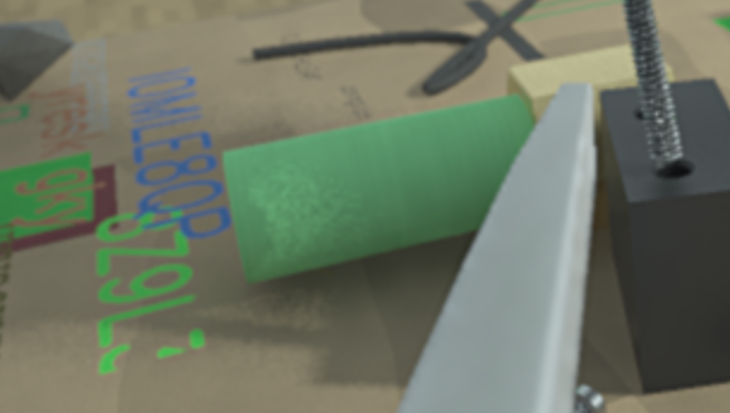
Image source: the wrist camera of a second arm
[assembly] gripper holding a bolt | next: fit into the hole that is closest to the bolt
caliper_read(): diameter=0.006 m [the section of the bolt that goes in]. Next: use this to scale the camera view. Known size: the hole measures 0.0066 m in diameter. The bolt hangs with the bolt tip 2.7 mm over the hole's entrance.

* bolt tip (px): (667, 157)
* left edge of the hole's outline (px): (655, 169)
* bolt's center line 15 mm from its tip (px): (651, 78)
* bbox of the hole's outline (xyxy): [655, 160, 690, 176]
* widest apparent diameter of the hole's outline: 36 px
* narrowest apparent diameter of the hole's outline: 16 px
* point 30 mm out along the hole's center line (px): (664, 14)
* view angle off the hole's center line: 63.6°
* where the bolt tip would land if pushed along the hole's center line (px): (667, 171)
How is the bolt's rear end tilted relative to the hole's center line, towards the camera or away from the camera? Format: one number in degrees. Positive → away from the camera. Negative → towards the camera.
11.4
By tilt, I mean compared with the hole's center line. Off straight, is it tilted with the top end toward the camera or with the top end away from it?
Top away
